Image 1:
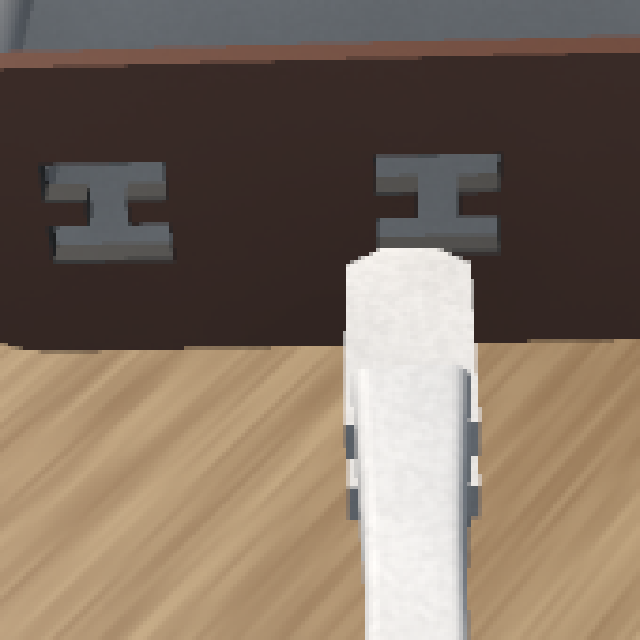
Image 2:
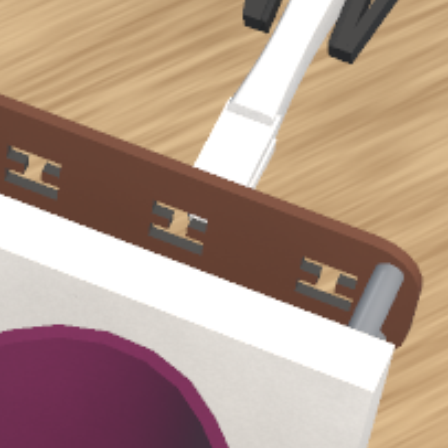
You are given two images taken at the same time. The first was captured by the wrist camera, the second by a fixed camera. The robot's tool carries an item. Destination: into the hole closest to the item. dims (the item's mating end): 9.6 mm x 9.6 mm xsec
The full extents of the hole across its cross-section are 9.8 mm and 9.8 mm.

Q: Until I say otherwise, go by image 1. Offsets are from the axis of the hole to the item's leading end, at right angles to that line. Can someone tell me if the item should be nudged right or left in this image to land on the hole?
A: It should be nudged right.
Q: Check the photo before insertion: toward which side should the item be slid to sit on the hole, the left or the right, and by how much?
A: The right, 2.5 mm
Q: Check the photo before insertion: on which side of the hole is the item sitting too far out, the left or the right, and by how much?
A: The left, 2.5 mm
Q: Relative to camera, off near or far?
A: Far
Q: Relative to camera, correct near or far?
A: Near
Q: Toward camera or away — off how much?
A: 3.3 mm away from the camera.
